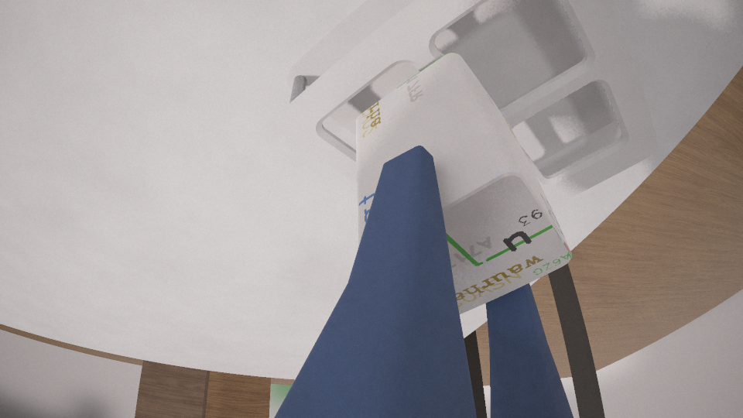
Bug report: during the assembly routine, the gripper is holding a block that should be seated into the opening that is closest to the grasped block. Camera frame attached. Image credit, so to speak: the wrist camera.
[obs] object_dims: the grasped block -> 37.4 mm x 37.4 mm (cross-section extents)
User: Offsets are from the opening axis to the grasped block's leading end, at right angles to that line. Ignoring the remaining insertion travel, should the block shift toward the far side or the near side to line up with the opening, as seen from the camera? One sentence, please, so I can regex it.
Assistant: It should shift toward the far side.
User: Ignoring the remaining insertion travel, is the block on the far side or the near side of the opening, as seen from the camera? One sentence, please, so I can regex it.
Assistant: It is on the near side.
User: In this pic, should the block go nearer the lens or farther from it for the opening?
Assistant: Farther
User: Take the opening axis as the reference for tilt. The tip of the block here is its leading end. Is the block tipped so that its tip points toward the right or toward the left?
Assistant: Its tip points toward the left.
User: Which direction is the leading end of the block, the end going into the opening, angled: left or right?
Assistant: left
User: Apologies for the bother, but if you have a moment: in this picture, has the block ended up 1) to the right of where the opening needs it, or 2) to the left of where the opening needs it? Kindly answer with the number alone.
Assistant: 1
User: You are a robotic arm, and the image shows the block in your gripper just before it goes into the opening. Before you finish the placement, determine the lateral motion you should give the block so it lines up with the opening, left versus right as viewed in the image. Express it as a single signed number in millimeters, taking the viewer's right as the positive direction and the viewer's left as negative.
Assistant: -12.7 mm
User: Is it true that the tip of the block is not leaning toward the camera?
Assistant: Yes
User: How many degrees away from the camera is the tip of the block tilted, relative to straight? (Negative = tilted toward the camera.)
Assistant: 7°
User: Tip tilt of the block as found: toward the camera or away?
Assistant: As found, the tip is tilted 7° away from the camera.
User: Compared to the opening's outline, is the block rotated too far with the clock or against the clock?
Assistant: with
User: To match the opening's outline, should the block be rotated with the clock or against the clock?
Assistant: against
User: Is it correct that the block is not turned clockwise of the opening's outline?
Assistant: No
